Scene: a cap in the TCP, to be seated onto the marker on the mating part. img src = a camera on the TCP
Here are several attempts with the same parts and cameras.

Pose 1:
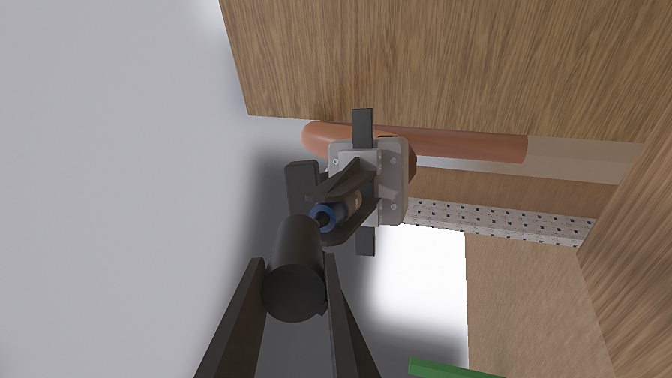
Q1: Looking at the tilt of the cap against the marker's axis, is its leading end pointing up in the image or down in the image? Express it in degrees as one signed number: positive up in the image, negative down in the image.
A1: 1

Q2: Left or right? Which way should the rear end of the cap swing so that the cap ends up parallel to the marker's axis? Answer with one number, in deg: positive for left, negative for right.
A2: 20
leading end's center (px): (299, 235)
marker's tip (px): (315, 224)
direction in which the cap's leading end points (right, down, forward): [-0.06, -0.22, 0.97]

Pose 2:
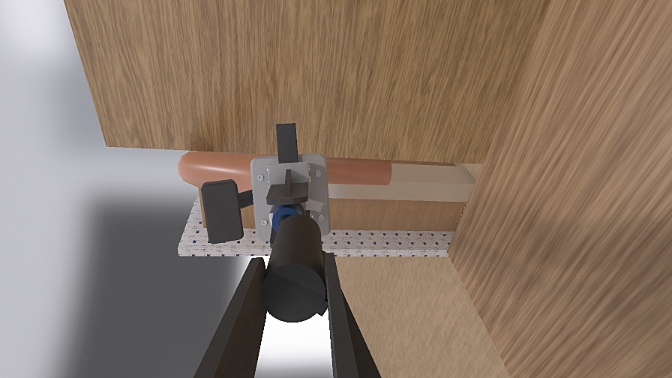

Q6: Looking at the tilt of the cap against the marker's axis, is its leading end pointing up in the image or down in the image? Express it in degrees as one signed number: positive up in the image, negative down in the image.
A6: 7

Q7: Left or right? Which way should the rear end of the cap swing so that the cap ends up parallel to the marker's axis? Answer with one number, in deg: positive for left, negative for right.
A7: -3
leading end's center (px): (299, 235)
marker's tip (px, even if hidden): (286, 226)
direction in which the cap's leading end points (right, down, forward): [-0.06, -0.22, 0.97]

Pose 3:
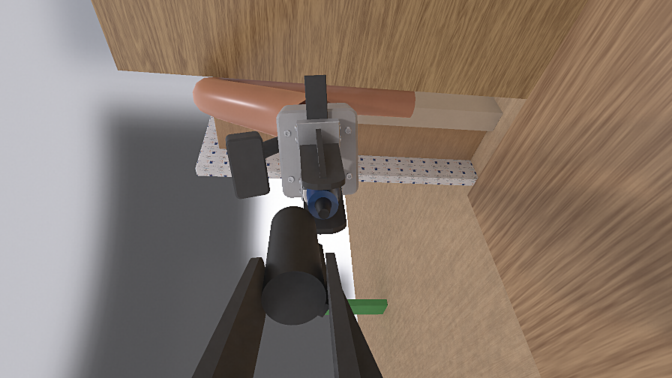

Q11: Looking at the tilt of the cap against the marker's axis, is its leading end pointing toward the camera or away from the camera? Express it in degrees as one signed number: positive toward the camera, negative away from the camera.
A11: 1

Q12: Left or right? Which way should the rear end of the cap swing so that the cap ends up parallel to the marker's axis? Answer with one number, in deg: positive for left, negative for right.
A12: 3
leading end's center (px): (293, 226)
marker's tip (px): (324, 214)
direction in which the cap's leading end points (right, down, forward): [-0.11, -0.33, 0.94]

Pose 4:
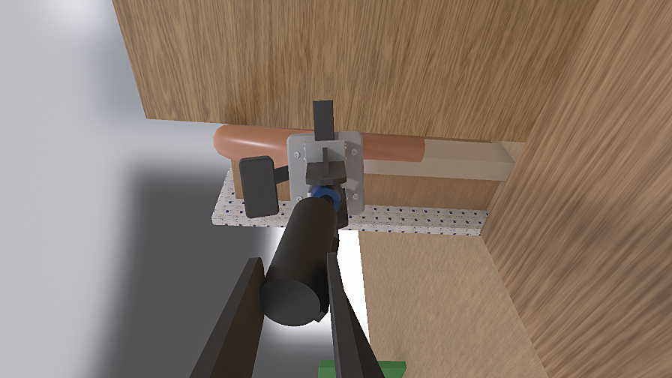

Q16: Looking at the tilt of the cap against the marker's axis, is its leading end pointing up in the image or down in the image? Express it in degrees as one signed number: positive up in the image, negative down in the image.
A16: 18

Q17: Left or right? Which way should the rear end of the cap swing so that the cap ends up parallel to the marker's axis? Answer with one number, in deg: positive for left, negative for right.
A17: -8
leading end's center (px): (314, 216)
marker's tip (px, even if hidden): (325, 207)
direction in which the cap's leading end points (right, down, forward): [0.11, -0.46, 0.88]

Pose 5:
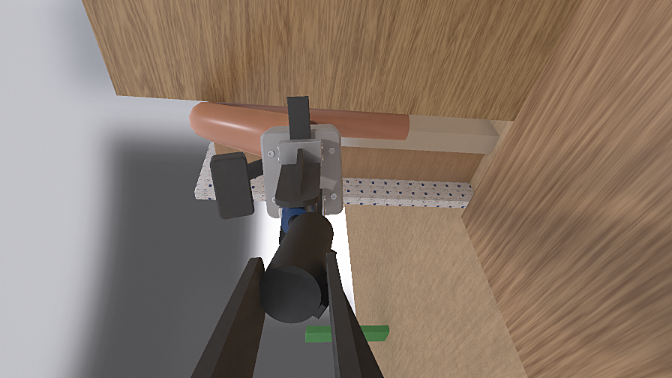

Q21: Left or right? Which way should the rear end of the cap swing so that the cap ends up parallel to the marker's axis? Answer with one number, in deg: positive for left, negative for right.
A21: -8
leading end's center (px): (311, 232)
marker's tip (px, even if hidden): (295, 231)
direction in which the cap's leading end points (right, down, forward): [0.07, -0.25, 0.97]

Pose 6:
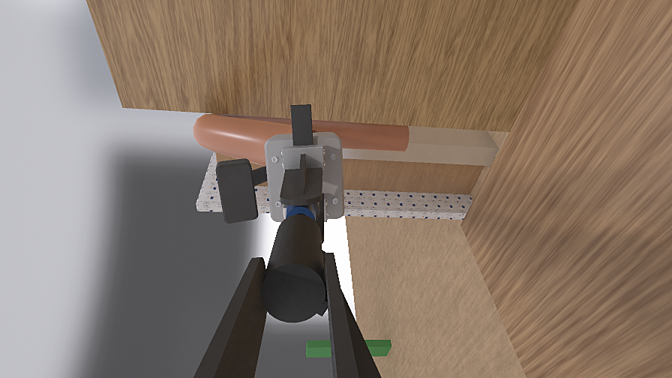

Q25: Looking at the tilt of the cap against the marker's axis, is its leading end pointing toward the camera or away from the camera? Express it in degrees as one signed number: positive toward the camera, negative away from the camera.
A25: 0

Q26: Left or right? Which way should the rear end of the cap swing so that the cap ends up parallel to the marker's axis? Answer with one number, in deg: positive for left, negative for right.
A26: 0
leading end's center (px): (299, 235)
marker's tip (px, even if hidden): (299, 228)
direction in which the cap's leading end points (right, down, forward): [-0.06, -0.22, 0.97]

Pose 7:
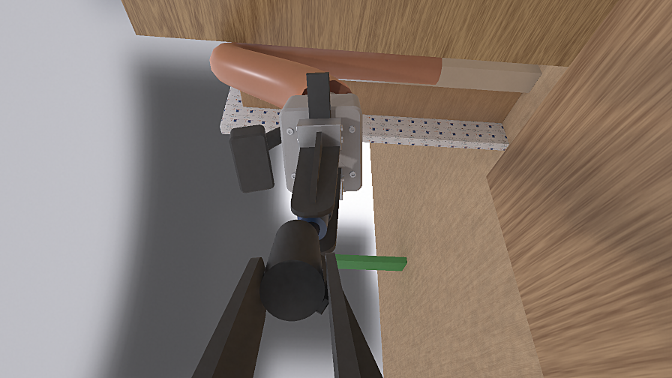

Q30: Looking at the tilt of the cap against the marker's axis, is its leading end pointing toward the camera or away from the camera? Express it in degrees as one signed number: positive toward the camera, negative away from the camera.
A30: -18

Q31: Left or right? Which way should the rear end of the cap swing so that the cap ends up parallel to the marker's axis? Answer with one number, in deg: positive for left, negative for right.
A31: 2
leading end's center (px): (297, 240)
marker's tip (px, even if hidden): (309, 242)
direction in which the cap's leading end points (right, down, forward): [-0.08, -0.15, 0.99]

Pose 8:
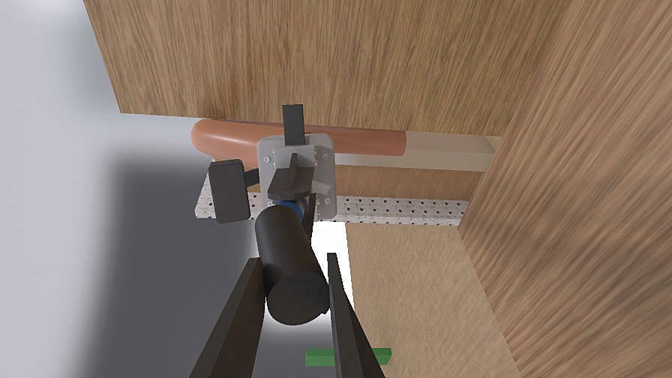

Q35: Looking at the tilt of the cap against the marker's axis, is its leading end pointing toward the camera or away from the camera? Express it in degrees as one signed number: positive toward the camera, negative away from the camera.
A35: 6

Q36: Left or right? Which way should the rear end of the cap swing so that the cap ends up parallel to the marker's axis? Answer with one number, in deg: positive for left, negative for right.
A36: 15
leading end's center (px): (277, 225)
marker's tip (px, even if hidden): (286, 223)
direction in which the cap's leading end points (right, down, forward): [-0.28, -0.35, 0.89]
